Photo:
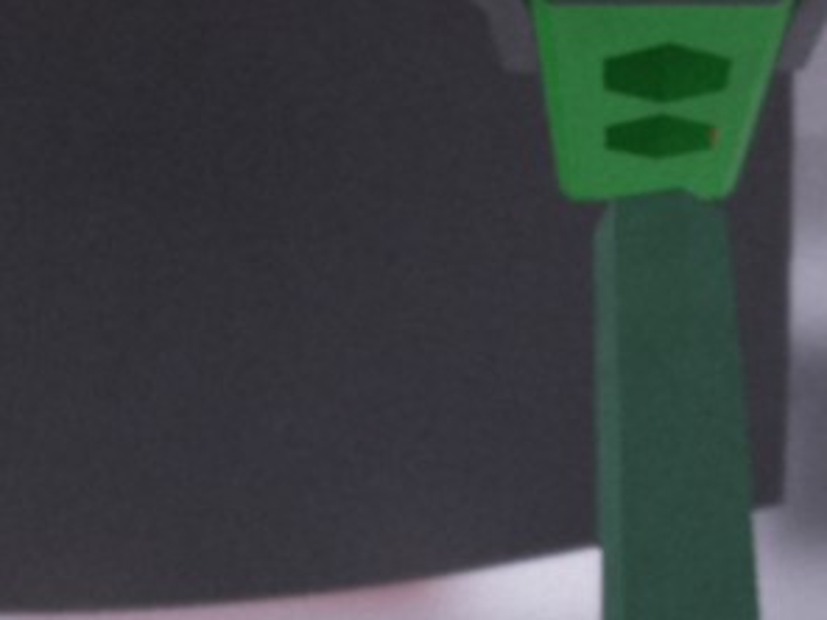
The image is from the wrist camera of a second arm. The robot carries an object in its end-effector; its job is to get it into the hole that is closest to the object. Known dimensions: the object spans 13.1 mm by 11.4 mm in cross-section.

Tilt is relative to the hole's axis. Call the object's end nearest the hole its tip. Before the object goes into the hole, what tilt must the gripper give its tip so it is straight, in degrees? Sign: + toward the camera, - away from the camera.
+17°
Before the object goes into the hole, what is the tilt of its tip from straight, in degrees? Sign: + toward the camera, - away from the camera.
-17°
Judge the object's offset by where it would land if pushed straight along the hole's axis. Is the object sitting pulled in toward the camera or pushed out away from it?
Pushed out away from the camera, 1.5 mm.
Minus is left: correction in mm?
1.0 mm
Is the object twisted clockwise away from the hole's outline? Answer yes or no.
Yes
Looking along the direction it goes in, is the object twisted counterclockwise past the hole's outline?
No.
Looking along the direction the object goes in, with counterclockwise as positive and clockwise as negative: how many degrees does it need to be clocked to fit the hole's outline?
17°
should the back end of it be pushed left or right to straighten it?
left
